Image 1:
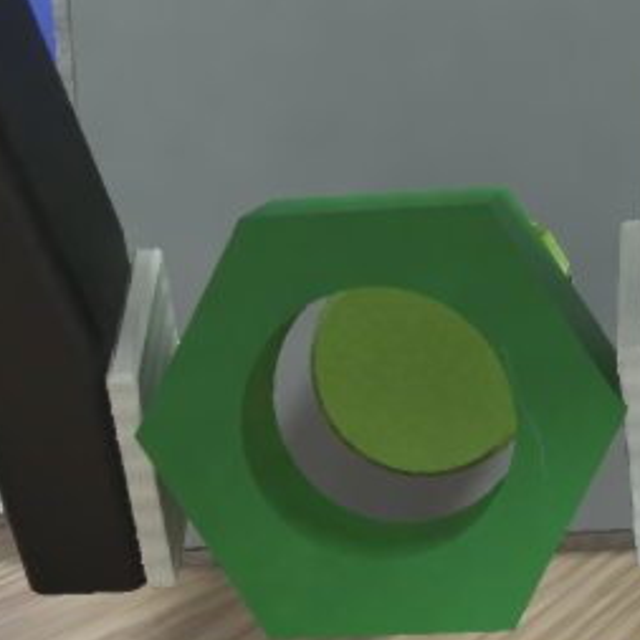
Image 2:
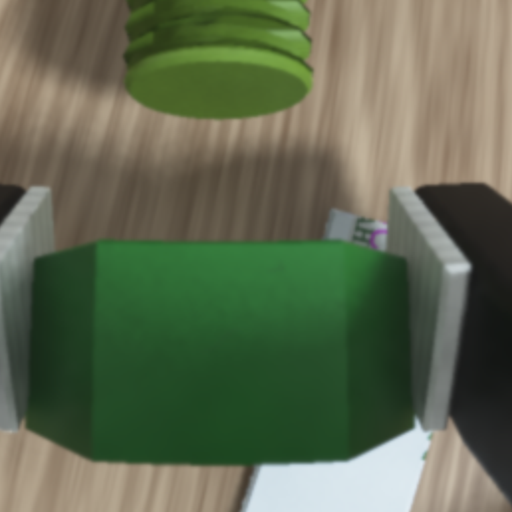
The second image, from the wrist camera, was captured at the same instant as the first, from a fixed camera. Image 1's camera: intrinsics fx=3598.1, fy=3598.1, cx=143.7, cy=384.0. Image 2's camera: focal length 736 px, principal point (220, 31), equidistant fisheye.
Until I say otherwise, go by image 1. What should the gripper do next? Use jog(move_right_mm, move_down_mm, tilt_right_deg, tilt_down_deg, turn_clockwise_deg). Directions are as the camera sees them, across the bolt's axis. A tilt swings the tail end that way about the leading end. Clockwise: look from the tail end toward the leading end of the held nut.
jog(-0.2, -0.2, 0, 0, 0)

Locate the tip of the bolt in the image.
(422, 365)

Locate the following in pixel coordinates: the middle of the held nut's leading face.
(402, 394)

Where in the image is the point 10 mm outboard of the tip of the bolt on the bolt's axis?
(409, 380)

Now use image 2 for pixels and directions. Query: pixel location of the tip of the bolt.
(218, 93)

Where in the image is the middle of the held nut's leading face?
(220, 262)

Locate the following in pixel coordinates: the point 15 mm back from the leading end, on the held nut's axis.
(220, 417)

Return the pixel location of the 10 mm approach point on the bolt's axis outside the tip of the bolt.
(218, 190)

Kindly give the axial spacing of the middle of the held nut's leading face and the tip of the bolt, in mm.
17.1 mm

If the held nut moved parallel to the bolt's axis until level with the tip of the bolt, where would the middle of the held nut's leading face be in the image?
(220, 94)

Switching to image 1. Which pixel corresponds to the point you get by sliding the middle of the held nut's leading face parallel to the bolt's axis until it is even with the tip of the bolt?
(424, 367)

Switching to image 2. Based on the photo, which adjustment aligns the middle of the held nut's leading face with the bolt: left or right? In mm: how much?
left, 0.2 mm
